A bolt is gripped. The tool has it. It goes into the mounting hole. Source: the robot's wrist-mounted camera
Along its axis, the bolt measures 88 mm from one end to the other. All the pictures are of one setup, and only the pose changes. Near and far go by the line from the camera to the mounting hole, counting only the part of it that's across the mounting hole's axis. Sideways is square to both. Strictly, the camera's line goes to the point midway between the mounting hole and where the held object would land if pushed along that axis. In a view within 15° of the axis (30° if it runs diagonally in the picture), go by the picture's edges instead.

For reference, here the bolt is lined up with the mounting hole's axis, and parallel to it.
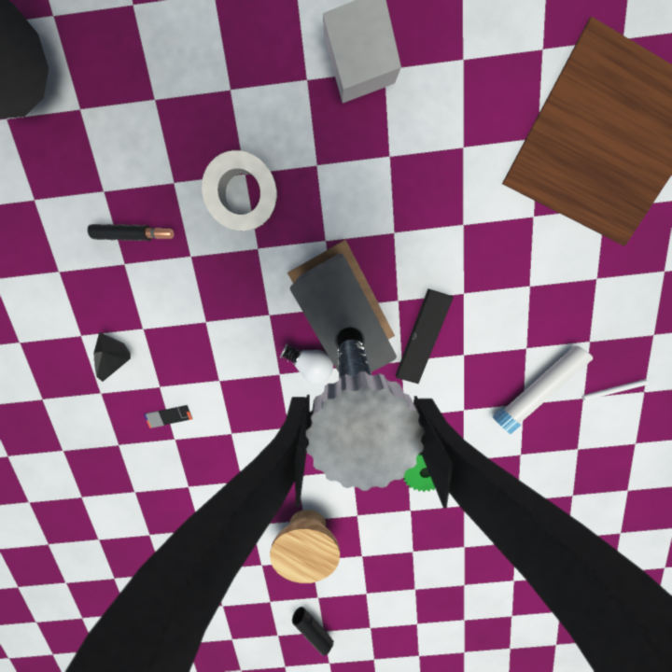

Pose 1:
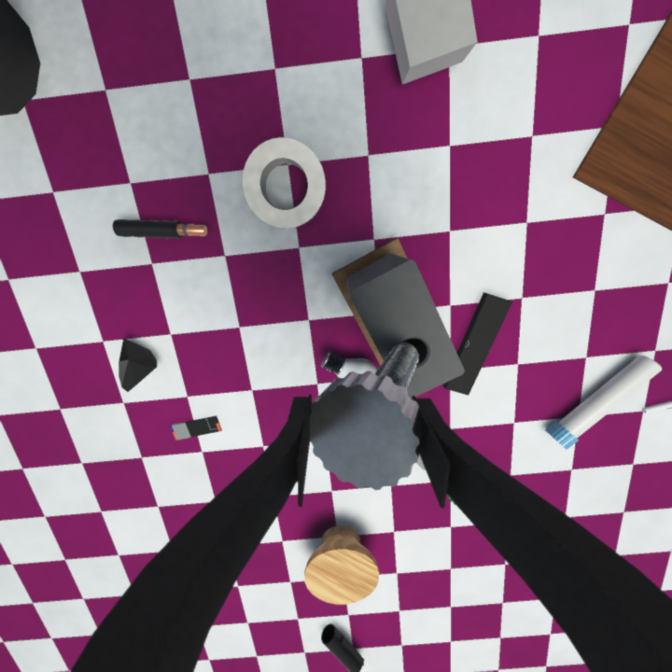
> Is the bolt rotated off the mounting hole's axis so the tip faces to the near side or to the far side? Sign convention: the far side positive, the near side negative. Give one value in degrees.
13
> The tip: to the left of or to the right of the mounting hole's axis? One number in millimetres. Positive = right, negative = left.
-4.8
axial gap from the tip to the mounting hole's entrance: 3.4 mm
